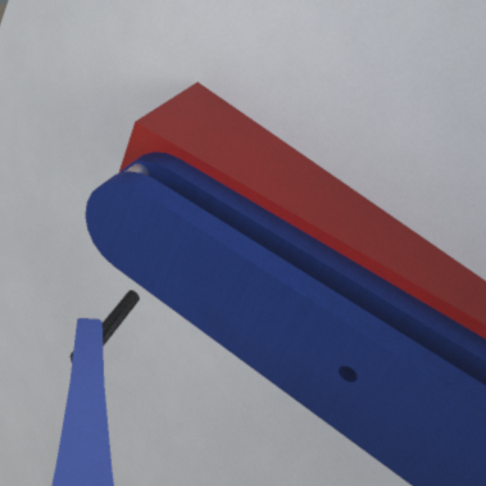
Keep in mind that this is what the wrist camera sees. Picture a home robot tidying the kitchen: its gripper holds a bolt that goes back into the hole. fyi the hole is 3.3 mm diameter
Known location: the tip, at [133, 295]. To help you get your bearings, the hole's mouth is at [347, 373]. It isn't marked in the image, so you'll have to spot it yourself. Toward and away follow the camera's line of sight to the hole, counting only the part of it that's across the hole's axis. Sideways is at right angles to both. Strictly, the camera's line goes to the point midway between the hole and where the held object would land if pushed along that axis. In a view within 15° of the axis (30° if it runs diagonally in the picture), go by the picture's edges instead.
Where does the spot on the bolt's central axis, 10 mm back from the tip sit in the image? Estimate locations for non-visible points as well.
[108, 326]
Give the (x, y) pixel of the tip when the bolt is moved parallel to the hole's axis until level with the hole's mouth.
[160, 268]
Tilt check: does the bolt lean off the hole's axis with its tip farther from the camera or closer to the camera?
closer
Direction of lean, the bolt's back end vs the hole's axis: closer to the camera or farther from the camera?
farther
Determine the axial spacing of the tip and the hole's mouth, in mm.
11.5 mm
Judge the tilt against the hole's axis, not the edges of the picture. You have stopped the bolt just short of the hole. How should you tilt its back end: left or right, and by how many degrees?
Left, 3°
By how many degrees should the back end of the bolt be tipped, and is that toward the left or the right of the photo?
3°, toward the left.
